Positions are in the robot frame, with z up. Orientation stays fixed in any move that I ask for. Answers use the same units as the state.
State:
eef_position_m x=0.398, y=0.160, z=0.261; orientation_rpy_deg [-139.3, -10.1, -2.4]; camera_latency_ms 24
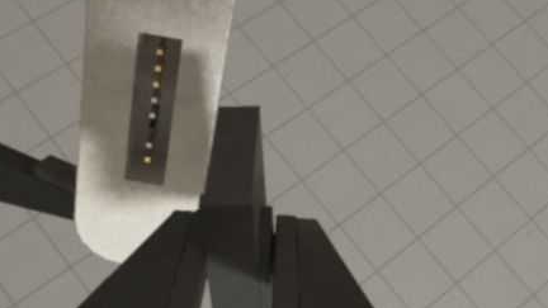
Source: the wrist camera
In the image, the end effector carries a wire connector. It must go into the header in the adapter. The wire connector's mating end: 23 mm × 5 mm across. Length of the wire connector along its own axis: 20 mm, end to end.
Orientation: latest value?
[-139.3, -10.1, -2.4]
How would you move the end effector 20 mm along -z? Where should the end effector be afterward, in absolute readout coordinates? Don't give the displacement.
x=0.398, y=0.160, z=0.241
